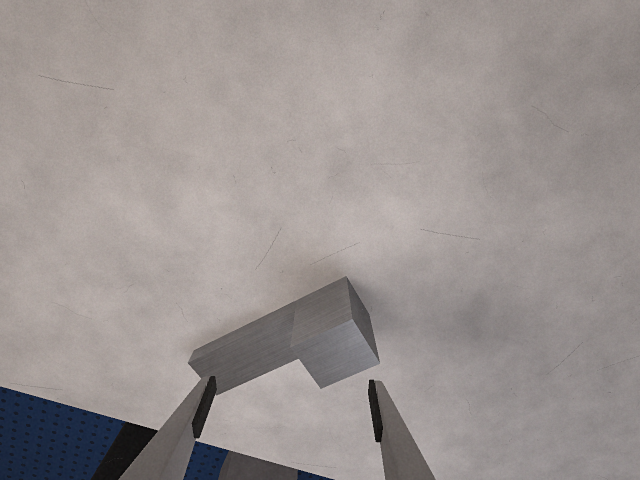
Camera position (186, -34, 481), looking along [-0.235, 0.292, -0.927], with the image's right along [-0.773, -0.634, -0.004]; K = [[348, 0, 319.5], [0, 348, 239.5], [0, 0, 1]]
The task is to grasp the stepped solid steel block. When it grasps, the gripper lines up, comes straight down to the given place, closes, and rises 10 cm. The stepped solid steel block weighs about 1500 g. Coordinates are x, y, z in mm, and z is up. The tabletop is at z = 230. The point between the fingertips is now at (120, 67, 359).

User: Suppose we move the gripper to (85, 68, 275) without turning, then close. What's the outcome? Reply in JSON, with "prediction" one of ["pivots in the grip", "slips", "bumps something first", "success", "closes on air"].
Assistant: {"prediction": "slips"}

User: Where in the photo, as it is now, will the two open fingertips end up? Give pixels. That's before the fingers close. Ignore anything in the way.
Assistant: (290, 317) and (388, 319)

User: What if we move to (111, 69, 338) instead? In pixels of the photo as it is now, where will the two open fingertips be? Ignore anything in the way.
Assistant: (238, 362) and (372, 365)

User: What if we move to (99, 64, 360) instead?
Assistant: (256, 403) and (406, 407)

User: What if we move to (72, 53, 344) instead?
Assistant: (317, 390) and (451, 393)

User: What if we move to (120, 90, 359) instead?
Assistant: (189, 411) and (335, 415)
